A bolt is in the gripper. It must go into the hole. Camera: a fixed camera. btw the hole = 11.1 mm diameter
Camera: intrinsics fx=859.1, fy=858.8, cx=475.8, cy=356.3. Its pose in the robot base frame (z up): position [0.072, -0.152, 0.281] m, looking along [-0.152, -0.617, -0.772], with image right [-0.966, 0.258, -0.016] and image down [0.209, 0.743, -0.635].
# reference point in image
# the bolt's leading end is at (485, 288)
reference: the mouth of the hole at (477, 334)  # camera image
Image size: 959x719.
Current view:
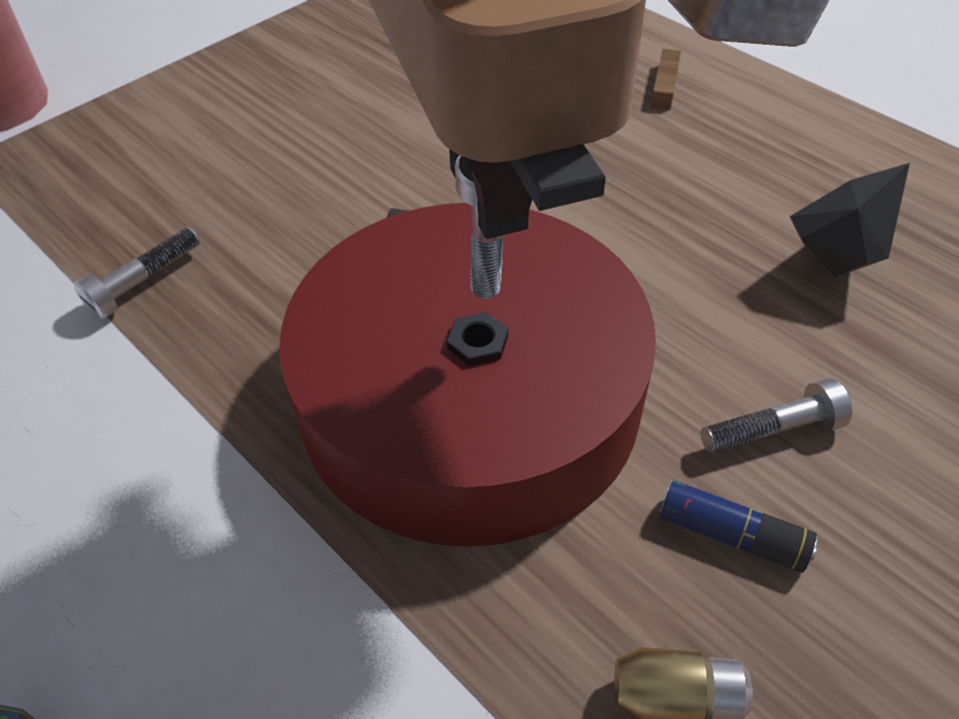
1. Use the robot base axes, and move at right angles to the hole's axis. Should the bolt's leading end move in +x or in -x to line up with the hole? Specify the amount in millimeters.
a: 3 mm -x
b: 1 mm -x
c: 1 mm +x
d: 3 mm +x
d
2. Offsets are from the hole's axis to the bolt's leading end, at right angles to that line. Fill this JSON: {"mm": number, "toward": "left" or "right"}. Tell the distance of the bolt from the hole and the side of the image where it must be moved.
{"mm": 3, "toward": "left"}
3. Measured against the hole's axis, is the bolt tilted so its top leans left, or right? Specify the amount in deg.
Right, 1 degree
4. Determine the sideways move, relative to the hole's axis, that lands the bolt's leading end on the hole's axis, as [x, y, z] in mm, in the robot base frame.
[2.7, -1.2, 0.0]
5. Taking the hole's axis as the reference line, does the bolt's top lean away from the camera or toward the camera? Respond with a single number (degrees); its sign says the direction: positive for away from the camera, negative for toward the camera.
-5
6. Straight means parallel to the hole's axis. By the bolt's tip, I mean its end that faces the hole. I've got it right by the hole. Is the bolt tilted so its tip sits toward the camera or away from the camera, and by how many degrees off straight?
Tip away from the camera, 5°
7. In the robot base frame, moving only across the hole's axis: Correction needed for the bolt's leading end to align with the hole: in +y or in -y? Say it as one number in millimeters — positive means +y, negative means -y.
-1
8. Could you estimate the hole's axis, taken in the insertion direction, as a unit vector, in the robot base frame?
[0.00, 0.00, -1.00]
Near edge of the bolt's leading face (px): (485, 299)
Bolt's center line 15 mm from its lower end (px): (486, 258)
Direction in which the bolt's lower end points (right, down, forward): [-0.01, 0.57, 0.83]
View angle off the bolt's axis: 39 degrees
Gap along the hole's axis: 24 mm
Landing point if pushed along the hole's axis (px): (486, 334)
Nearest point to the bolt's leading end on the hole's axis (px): (476, 287)
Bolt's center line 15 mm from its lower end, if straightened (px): (485, 254)
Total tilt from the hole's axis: 5 degrees
